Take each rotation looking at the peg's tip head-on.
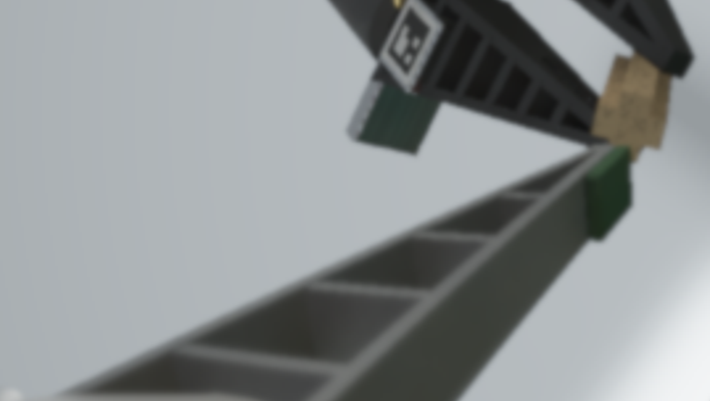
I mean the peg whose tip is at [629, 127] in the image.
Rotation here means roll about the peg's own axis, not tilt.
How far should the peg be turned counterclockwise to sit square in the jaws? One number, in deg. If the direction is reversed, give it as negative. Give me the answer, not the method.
-15

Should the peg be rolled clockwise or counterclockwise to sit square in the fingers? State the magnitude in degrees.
15 degrees clockwise
